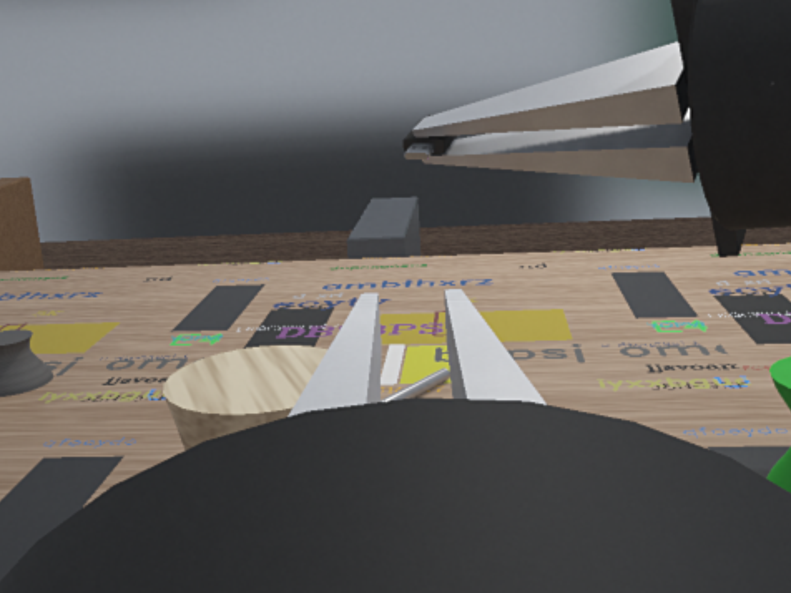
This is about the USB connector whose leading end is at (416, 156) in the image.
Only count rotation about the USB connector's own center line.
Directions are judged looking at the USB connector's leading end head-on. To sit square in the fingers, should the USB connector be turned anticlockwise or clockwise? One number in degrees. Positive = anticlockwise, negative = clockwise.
+8.6
